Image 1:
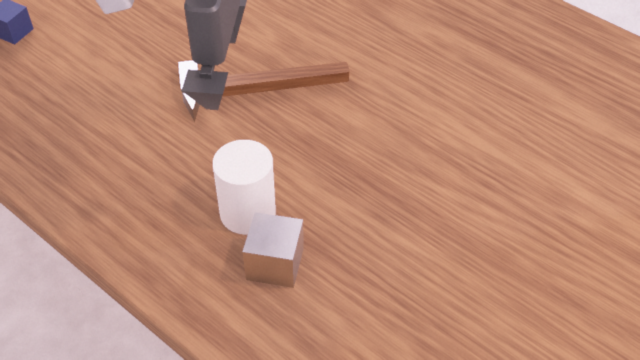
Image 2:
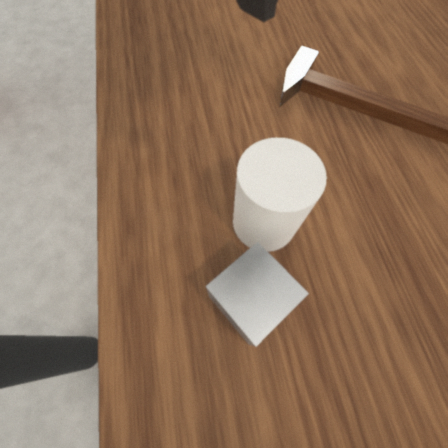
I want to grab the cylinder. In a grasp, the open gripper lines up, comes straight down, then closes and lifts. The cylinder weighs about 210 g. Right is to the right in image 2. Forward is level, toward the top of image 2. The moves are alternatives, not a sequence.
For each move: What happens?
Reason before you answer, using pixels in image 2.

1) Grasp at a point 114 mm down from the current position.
Open fingertips: [240, 189] and [311, 125]
Their height above the table: 66 mm
Way in: a finger hits the cylinder at [237, 177].
Answer: A finger hits the cylinder on the way in.

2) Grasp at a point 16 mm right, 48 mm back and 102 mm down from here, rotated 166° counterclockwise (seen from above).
Open fingertips: [257, 234] and [359, 174]
Their height above the table: 78 mm
Way in: clear.
The fingers overlap it by 4 mm from their tips.
They meet a corner or a slope.
That's too steep for friction to hold.
Answer: It slips out as the fingers close.

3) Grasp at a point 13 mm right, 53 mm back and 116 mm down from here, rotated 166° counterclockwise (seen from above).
Open fingertips: [251, 248] and [347, 190]
Their height above the table: 64 mm
Way in: clear.
The fingers overlap it by 18 mm from their tips.
They meet a corner or a slope.
That's too steep for friction to hold.
Answer: It slips out as the fingers close.

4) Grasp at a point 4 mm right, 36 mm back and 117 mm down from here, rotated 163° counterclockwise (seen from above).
Open fingertips: [236, 223] and [333, 173]
Their height above the table: 63 mm
Way in: clear.
The fingers overlap it by 19 mm from their tips.
Width at the pads: 58 mm
Once gripped, the pads press on it about 10° from head-on.
Weight: about 210 g
Center of mass: [271, 201], 11 mm horizontally from the middle of where it's gripped
The pads can hold that.
Answer: It's held firmly, and lifts cleanly.

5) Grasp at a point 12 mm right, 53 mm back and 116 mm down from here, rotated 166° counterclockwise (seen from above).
Open fingertips: [250, 248] and [347, 190]
Their height above the table: 65 mm
Way in: clear.
The fingers overlap it by 18 mm from their tips.
They meet a corner or a slope.
That's too steep for friction to hold.
Answer: It slips out as the fingers close.
